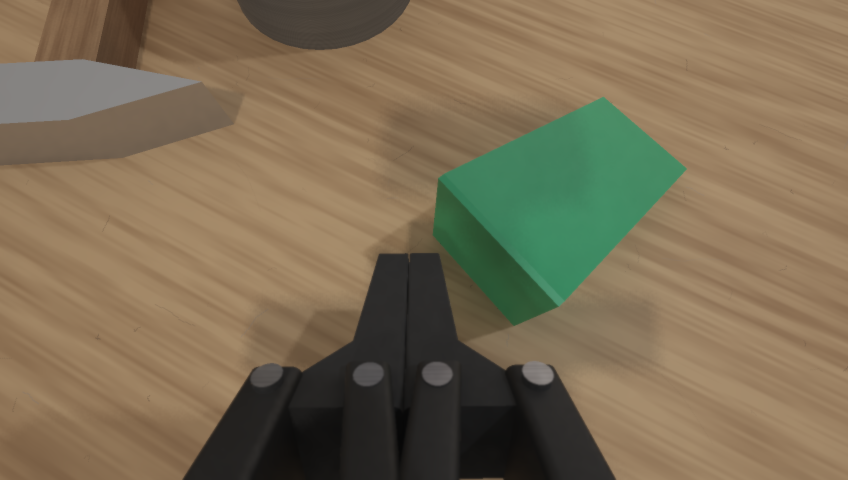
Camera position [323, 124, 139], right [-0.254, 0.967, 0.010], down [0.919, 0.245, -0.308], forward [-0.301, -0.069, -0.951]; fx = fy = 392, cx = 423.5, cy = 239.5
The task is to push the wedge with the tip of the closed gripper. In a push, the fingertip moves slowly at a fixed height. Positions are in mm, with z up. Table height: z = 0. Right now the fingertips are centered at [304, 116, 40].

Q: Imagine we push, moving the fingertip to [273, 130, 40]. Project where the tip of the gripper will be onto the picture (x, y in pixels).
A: [488, 187]

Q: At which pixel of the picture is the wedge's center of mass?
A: [549, 208]

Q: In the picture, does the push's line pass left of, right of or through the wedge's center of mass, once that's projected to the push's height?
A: Left of it

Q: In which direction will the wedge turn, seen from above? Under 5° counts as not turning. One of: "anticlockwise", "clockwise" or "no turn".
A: clockwise

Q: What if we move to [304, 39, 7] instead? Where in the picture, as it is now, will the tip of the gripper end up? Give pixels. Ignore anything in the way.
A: [199, 247]

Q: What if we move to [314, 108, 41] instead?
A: [368, 310]

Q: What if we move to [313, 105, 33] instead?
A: [362, 311]
